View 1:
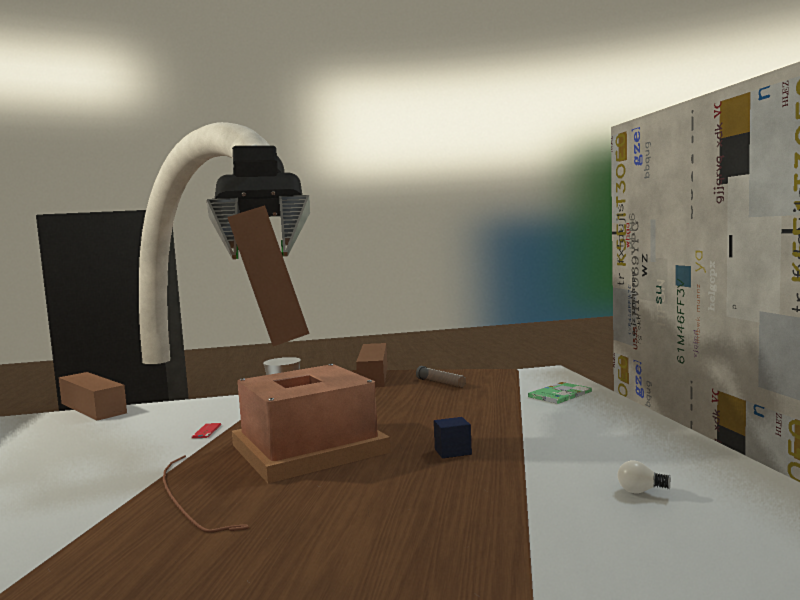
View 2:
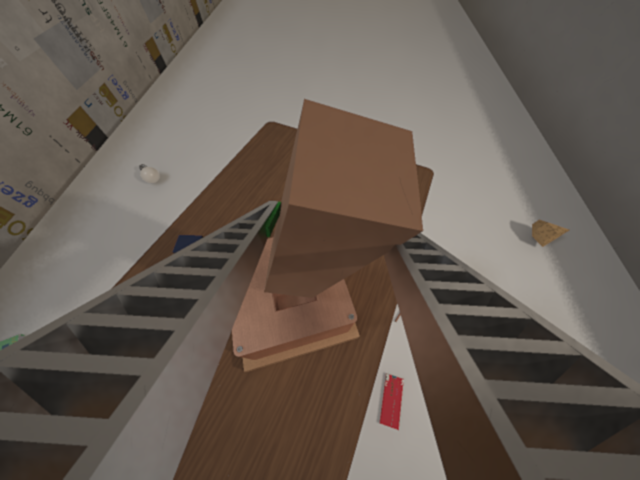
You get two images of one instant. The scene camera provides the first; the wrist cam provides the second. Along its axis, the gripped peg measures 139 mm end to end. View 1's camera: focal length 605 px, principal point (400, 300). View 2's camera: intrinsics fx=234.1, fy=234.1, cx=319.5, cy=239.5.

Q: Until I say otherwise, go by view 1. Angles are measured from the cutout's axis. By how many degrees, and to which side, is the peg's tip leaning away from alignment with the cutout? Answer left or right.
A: 15 degrees, right
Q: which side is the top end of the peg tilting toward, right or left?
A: left
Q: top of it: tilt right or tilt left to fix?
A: right
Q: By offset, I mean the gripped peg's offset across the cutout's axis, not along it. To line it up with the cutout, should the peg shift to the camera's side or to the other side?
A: the camera's side
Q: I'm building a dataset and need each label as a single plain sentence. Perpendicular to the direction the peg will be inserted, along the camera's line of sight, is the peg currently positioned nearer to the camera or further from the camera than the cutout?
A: It is positioned further from the camera.
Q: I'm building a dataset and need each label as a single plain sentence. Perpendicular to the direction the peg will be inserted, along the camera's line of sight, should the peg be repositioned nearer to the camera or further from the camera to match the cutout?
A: It should be repositioned nearer to the camera.
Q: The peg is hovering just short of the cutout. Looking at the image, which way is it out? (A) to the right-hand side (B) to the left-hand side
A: B
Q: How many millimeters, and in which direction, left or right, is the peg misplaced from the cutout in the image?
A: 4 mm, left
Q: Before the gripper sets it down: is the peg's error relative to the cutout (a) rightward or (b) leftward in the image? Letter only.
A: b
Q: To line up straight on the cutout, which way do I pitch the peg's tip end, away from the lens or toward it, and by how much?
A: Away from the lens, 7°
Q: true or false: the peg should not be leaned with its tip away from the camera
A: false
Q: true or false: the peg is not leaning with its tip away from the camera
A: true
